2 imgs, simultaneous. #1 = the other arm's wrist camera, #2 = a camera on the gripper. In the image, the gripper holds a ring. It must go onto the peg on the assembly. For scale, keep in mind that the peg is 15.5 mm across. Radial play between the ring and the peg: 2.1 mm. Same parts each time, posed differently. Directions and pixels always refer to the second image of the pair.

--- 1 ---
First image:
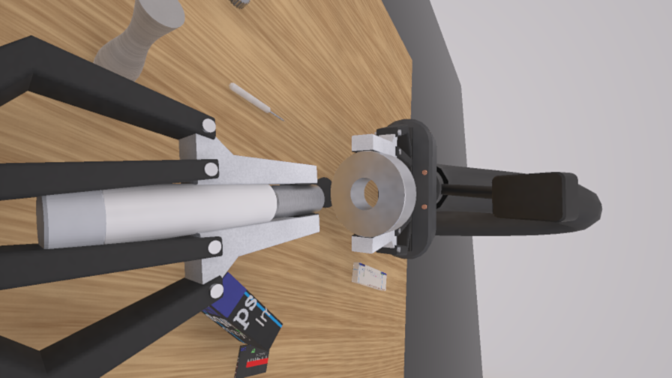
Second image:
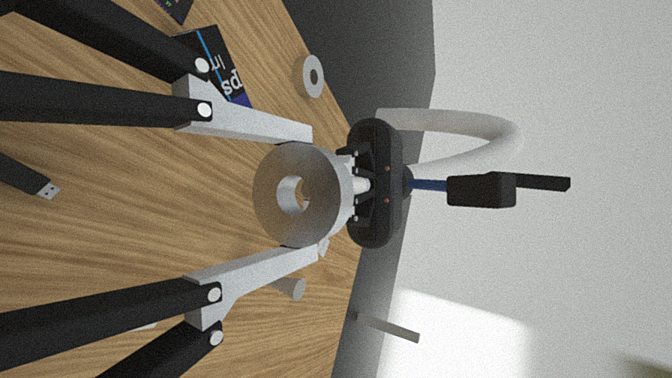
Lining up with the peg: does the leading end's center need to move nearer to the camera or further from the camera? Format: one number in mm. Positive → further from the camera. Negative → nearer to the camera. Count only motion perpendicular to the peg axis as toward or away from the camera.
15.9
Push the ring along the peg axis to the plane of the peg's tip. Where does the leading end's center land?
(330, 191)

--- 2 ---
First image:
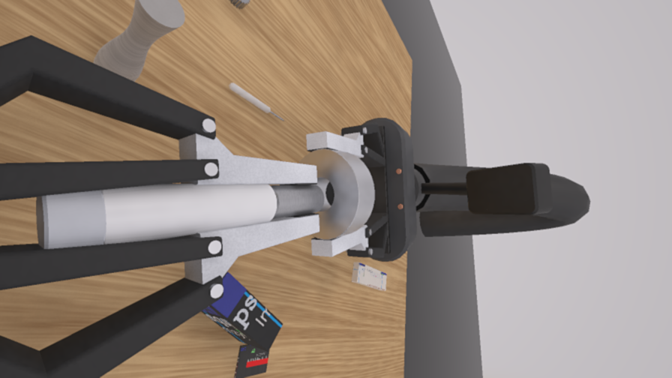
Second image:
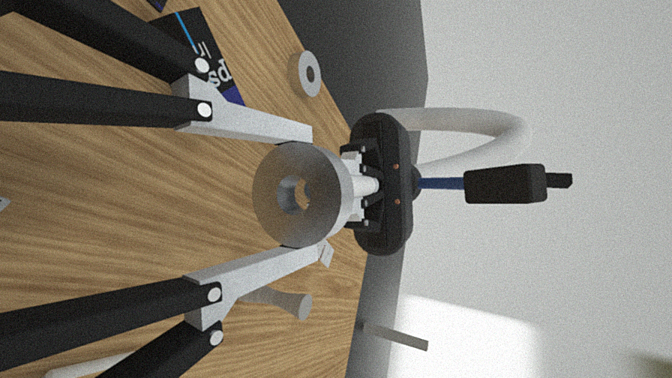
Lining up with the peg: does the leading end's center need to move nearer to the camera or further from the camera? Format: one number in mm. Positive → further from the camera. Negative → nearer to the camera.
0.1
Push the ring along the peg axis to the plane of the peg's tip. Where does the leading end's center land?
(313, 193)

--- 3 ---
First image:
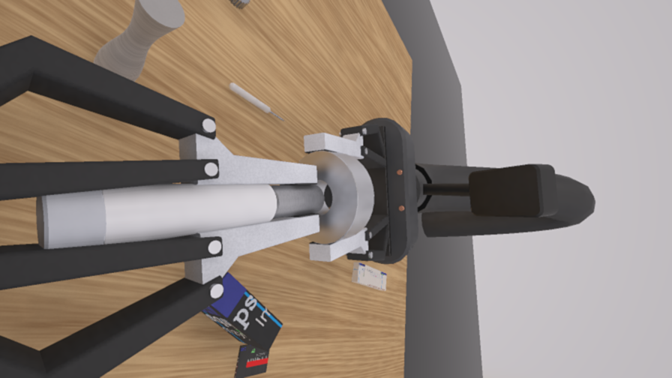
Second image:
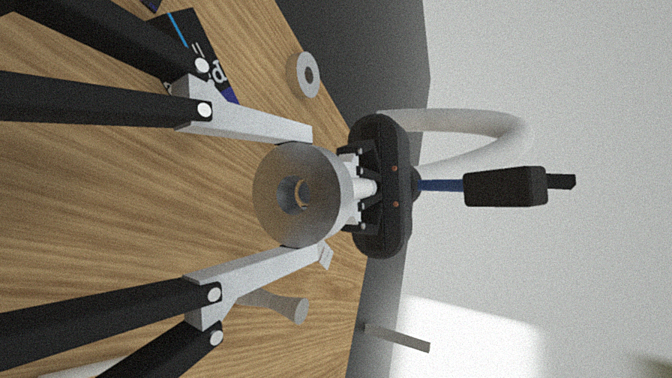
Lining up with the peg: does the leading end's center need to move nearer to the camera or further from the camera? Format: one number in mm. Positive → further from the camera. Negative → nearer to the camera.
1.8
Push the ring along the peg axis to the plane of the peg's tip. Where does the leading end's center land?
(310, 193)

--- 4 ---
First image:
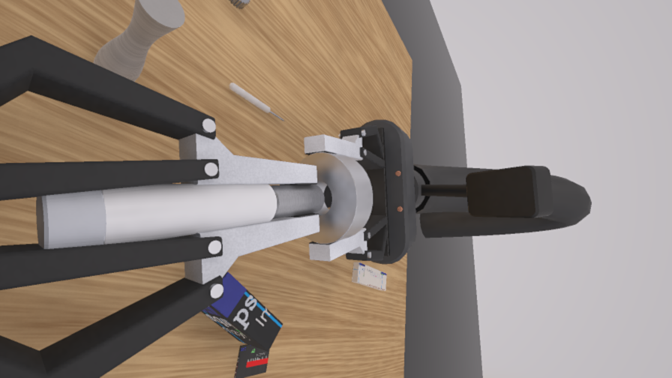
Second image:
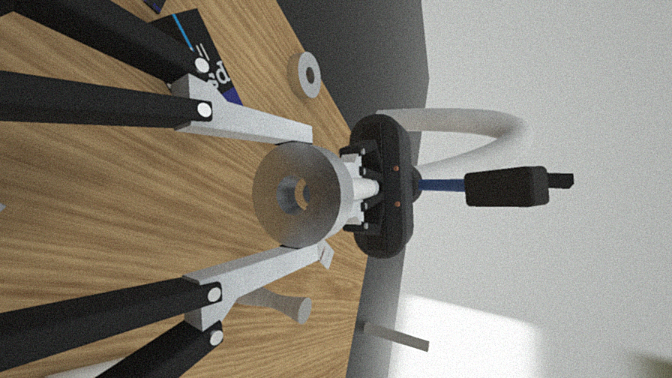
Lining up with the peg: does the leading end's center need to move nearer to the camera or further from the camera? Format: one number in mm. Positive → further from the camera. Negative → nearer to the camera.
0.0
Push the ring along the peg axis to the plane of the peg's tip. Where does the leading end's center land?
(312, 193)

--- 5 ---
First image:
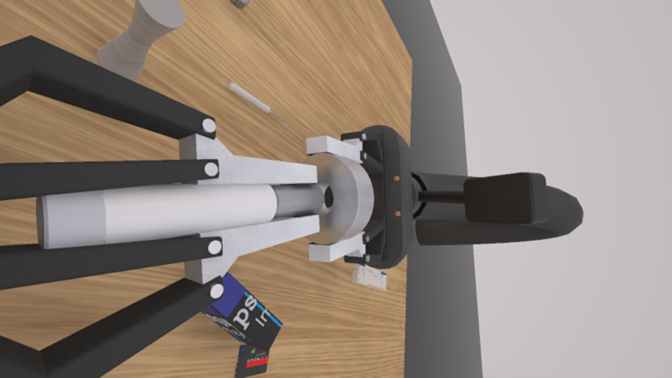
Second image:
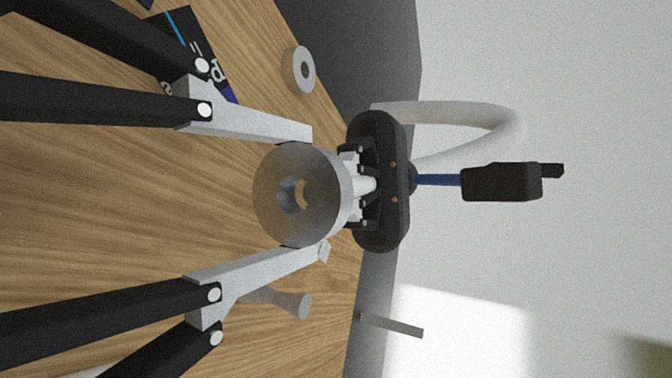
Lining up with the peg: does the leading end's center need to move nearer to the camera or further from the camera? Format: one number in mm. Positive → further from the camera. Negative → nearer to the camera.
0.3
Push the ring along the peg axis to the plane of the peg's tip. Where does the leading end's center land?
(312, 193)
